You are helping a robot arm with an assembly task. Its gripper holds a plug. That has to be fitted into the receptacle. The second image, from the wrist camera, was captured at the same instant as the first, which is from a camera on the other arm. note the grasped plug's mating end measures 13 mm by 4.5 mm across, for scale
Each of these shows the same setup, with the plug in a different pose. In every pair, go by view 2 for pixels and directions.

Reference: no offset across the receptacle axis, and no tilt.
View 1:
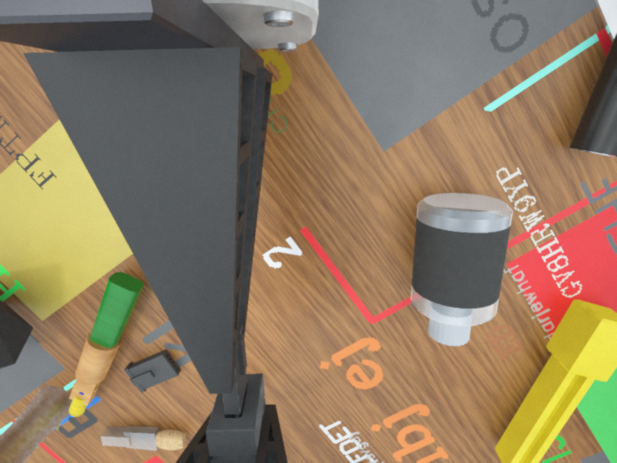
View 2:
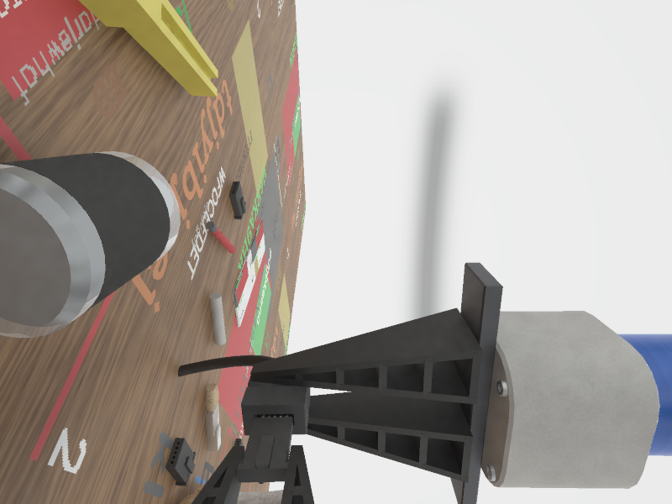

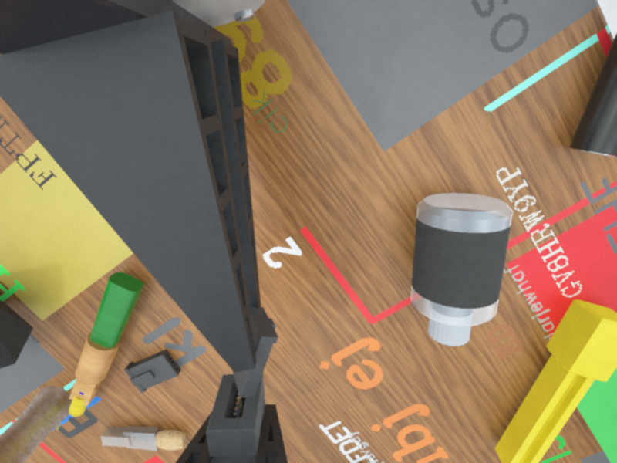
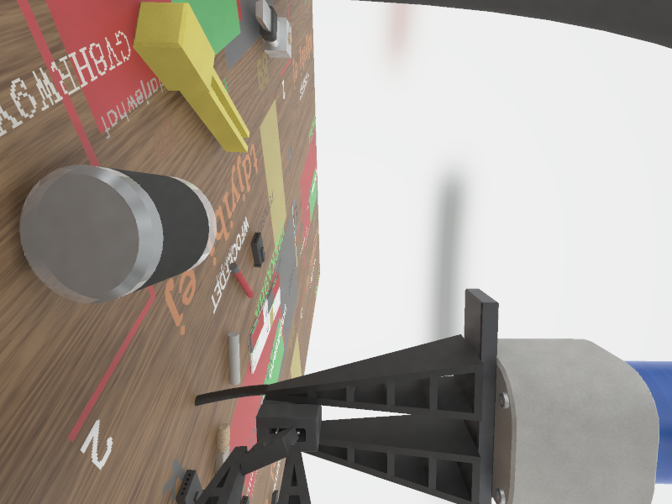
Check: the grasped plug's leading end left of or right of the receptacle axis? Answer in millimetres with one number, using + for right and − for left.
-2.0

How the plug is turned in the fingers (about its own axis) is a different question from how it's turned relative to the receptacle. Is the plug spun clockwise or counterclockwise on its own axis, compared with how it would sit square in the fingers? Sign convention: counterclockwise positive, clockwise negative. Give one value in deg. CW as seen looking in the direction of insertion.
22

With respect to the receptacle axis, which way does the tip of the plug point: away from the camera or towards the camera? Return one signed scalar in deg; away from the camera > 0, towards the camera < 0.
18

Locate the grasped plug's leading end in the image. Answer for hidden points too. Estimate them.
(279, 439)

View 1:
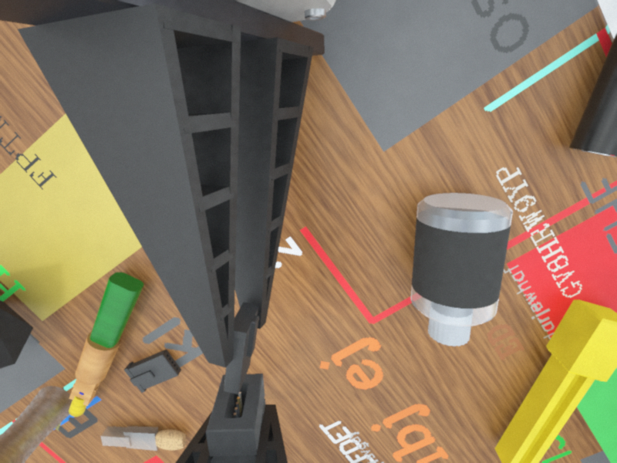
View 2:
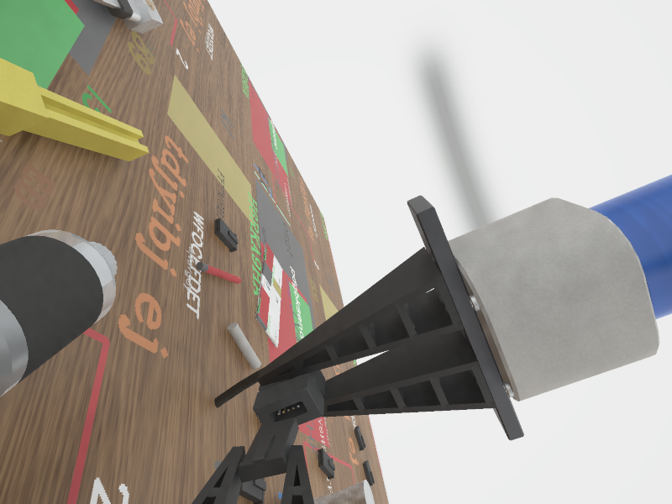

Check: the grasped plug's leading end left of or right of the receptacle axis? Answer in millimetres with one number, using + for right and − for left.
-1.9

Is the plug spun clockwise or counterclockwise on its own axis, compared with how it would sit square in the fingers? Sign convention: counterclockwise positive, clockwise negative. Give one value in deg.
16

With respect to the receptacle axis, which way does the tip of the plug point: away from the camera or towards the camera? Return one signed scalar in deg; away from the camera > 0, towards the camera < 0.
8

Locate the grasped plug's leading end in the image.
(279, 426)

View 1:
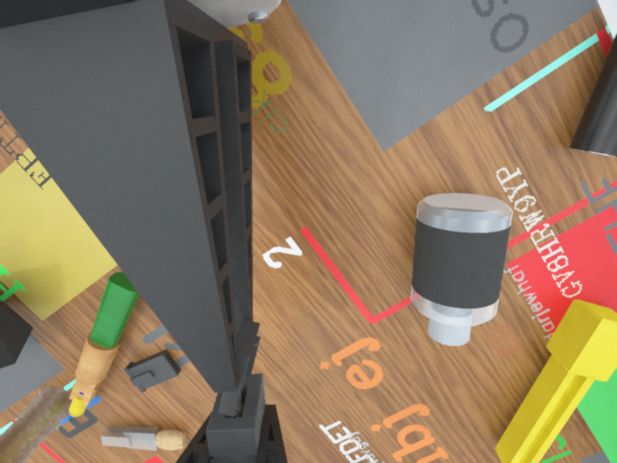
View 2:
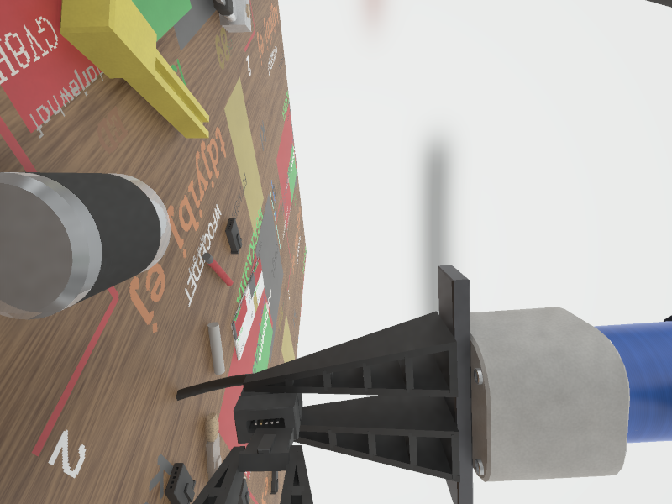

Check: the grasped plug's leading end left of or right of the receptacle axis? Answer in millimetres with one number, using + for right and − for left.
3.9

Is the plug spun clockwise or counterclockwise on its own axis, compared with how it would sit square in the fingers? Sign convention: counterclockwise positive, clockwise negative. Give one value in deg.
0

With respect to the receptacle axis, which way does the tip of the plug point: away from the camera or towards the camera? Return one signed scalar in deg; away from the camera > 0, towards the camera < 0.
16

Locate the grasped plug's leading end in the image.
(274, 434)

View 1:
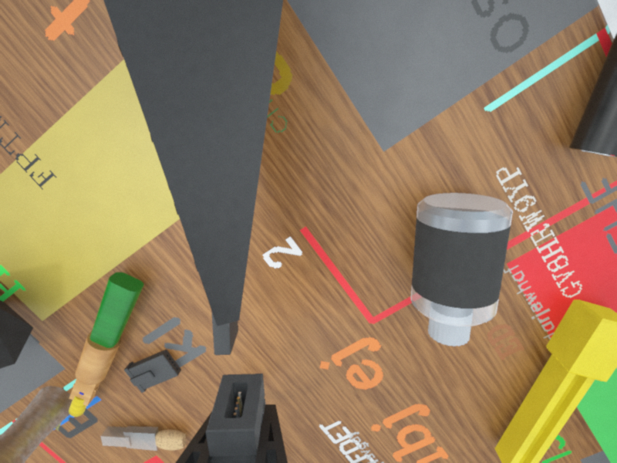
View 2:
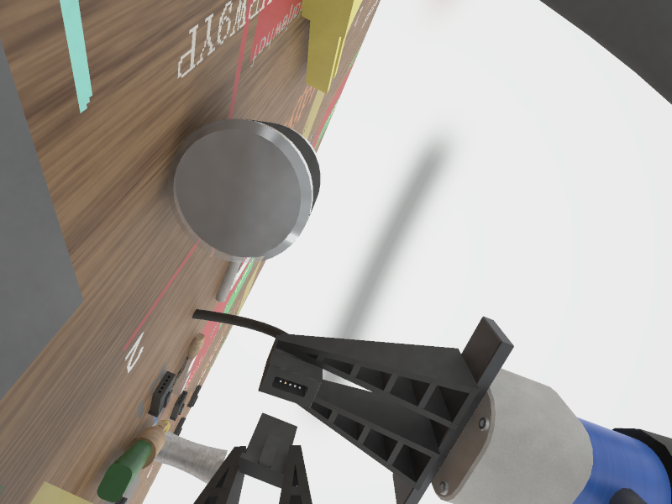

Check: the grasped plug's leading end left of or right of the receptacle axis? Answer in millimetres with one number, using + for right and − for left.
-1.8

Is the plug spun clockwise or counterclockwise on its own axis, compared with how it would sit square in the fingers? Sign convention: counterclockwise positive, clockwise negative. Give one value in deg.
-22

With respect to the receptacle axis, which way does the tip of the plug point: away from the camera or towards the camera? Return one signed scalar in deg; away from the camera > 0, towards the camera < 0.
3

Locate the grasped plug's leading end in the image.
(278, 424)
